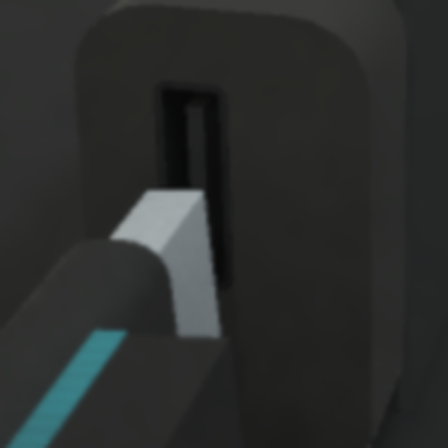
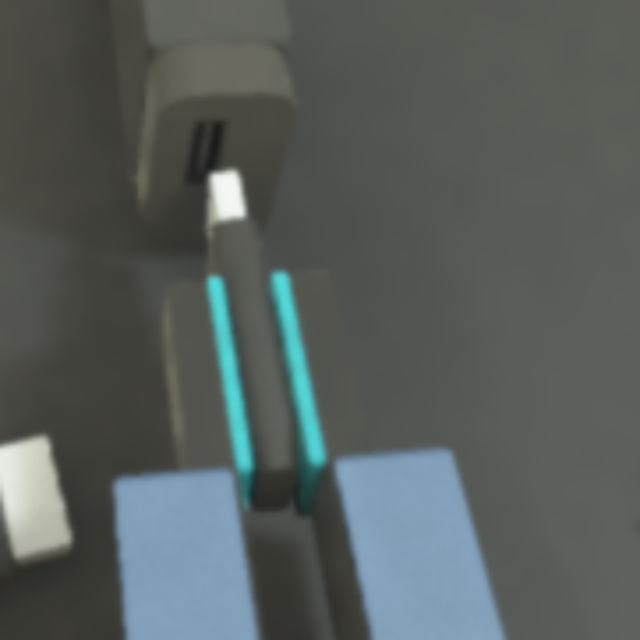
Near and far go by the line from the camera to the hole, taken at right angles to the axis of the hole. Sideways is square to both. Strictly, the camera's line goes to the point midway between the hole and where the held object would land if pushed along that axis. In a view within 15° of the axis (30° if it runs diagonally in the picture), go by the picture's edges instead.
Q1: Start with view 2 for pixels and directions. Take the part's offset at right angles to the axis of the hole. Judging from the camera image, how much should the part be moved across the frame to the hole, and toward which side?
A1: 1.5 mm toward the left
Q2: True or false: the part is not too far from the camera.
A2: False
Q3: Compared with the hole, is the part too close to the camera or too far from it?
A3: Too far
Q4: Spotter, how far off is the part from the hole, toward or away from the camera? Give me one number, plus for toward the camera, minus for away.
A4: -5.1 mm
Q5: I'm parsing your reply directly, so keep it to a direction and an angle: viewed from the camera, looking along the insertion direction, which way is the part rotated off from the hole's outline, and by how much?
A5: counterclockwise 4°
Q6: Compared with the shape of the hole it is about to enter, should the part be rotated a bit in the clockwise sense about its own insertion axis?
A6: Yes
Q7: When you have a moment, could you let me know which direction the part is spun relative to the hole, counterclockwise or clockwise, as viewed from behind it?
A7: Counterclockwise
